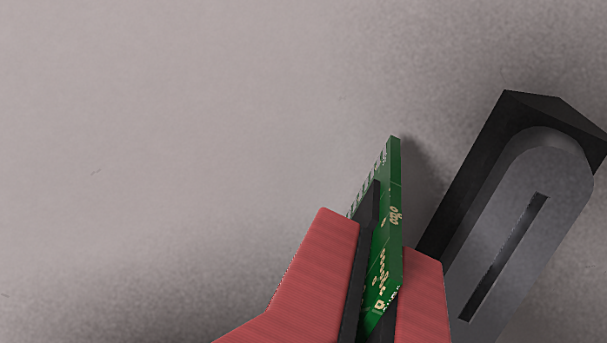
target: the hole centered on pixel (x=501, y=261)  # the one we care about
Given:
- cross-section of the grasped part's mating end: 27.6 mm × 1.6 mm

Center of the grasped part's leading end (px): (355, 208)
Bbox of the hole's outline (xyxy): [458, 192, 548, 323]
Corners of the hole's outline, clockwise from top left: (536, 192), (548, 198), (468, 323), (458, 319)
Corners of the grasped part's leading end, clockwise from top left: (390, 134), (400, 138), (323, 275), (314, 272)
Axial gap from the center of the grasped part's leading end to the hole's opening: 8.3 mm
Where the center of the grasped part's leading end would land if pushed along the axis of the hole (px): (360, 185)
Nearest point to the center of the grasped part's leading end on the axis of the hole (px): (504, 288)
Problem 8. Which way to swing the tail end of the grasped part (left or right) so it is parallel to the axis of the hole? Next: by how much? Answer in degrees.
Left, 3°
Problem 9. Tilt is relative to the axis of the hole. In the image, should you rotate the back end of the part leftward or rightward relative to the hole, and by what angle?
Leftward, 3°
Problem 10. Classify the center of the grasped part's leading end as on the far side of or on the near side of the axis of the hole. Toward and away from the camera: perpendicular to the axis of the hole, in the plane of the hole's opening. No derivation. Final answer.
Near side
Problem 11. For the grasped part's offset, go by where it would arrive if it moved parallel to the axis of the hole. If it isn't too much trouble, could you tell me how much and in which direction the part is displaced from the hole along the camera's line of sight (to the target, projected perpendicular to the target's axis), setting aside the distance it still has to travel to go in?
13.7 mm toward the camera
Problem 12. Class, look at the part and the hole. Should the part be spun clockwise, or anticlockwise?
anticlockwise
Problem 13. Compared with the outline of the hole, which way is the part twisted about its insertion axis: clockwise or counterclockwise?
It's twisted clockwise.
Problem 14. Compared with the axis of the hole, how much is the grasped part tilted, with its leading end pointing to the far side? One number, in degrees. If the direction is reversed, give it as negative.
-1
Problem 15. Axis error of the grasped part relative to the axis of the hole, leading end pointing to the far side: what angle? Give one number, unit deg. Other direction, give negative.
-1
